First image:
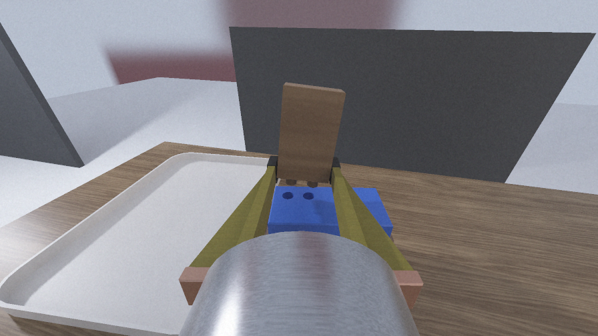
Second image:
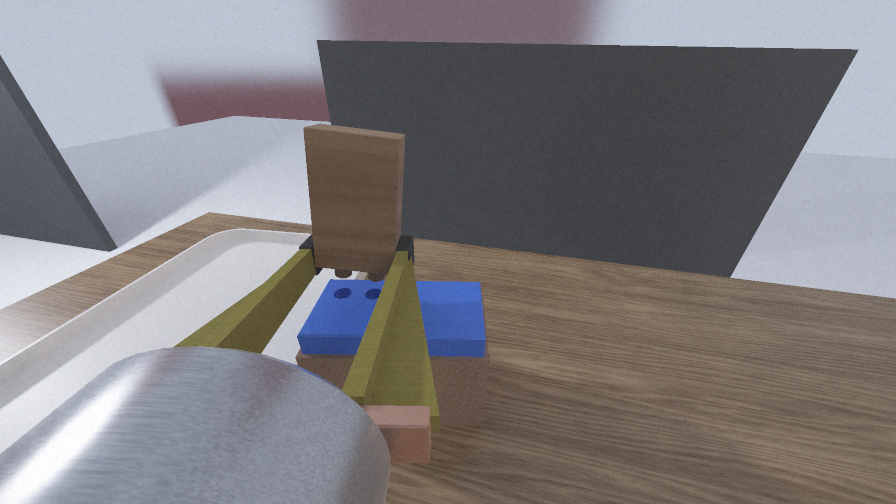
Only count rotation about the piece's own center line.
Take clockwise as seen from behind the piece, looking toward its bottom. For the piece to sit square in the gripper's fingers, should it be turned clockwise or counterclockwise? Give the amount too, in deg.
0°

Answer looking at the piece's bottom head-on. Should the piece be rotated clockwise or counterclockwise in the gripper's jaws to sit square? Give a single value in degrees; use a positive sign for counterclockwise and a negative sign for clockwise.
0
